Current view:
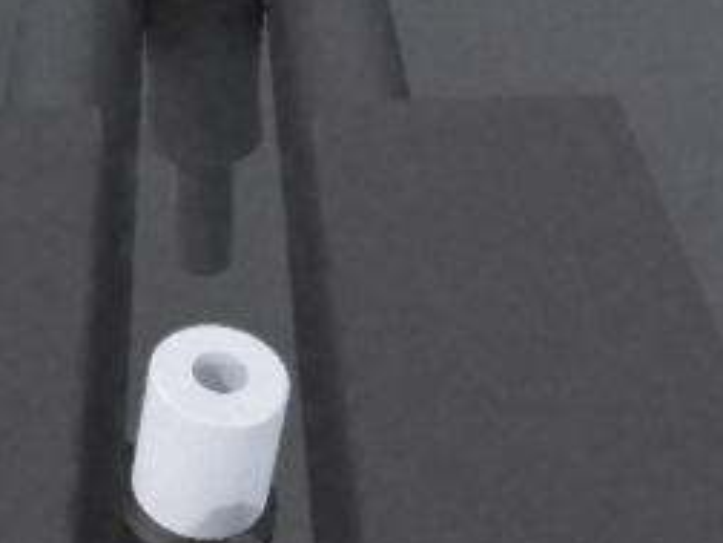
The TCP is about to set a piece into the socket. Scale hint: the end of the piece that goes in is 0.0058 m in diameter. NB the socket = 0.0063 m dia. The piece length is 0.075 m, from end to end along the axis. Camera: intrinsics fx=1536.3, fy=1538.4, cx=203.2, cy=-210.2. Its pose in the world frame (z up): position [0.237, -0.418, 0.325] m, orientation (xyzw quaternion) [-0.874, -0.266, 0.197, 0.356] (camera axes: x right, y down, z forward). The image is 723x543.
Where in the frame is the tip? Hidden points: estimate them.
(204, 258)
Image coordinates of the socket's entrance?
(220, 372)
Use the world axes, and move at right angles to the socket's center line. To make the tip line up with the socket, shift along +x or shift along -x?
-x
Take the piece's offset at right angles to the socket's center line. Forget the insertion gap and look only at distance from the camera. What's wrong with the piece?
Too close to the camera.
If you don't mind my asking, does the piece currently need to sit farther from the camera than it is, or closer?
farther
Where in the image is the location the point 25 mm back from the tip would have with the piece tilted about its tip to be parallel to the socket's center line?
(243, 36)
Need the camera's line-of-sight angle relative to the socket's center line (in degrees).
49°
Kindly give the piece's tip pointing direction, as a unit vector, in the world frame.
[0.11, -0.37, -0.92]
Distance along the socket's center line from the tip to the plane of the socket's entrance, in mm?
20.7 mm
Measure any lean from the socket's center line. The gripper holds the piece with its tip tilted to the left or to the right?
The tip is tilted to the right.
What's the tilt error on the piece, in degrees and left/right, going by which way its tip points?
8° right
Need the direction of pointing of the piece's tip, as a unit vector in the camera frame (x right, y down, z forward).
[0.00, 0.93, 0.37]
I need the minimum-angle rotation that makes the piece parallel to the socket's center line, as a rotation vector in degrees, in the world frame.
[-6, 5, -3]
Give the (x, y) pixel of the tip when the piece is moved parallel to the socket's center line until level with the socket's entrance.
(175, 422)
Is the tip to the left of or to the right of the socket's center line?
Left
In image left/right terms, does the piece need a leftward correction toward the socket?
No
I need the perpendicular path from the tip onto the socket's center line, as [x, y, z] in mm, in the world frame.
[-1.2, 8.3, -4.4]
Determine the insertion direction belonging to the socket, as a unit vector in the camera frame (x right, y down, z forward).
[-0.14, 0.93, 0.35]
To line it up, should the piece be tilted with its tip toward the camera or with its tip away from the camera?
Tilt it 2° with its tip toward the camera.
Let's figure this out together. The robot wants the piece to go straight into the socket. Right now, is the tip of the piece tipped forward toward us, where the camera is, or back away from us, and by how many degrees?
Back away from us, 2 degrees.
